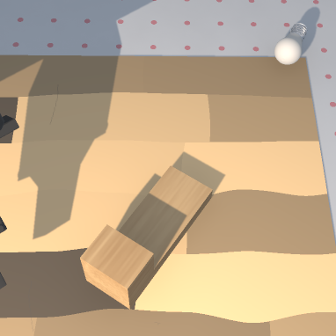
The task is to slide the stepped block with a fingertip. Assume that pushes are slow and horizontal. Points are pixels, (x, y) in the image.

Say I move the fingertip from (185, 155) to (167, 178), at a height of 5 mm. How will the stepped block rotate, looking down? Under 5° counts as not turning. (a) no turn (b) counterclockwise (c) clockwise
a
